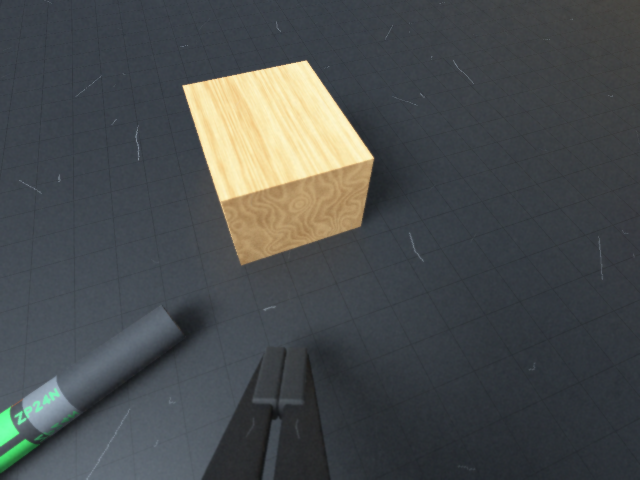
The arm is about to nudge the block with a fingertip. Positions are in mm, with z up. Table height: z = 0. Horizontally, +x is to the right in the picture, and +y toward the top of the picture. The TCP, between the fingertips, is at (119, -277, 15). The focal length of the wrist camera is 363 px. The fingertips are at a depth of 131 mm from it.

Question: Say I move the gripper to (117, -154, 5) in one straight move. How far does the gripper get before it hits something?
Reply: About 50 mm
